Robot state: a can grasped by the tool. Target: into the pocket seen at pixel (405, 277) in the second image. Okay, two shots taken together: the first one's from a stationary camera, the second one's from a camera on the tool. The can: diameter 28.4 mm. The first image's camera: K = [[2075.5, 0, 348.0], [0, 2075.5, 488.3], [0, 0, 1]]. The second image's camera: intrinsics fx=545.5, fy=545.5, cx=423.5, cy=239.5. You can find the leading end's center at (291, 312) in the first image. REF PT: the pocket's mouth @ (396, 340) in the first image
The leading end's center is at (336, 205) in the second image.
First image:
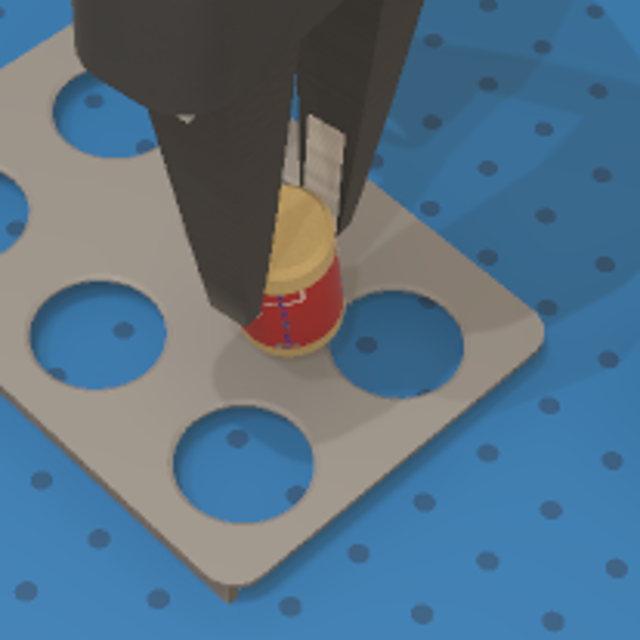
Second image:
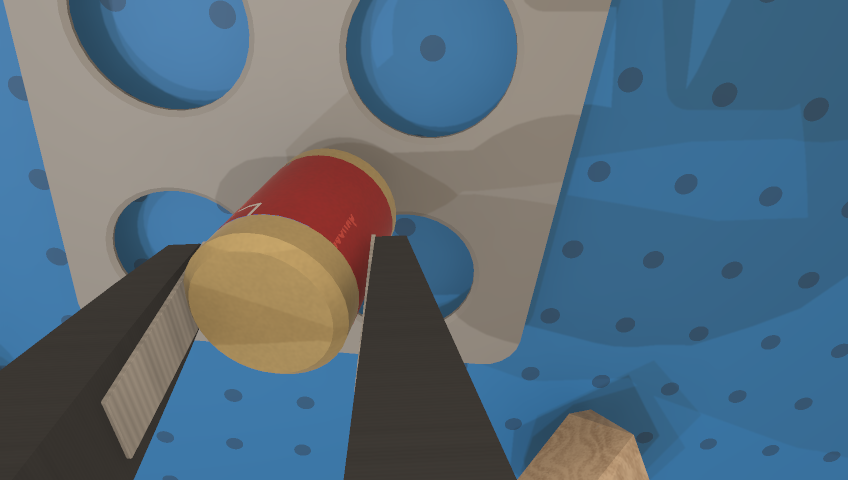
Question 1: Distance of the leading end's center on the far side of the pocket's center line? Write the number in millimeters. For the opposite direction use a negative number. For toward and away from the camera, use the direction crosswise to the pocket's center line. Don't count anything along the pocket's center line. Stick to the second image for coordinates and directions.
-21.3

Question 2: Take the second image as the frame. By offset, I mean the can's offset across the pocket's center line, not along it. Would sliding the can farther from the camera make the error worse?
No

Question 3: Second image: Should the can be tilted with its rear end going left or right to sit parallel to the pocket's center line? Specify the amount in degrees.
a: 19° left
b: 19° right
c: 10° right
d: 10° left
c

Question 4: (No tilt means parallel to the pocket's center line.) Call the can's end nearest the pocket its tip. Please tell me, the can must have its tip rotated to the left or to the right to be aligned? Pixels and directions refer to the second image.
To the left.

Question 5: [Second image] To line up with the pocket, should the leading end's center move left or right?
right

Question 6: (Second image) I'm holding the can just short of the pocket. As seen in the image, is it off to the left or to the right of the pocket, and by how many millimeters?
To the left, 18.7 mm
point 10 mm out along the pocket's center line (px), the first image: (399, 317)
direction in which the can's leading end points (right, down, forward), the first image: [0.06, 0.43, 0.90]
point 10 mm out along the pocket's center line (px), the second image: (404, 300)
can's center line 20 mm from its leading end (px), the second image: (306, 249)
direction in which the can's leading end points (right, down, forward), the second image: [0.16, -0.49, 0.86]
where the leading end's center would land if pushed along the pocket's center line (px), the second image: (340, 193)
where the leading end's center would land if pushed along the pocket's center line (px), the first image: (290, 327)
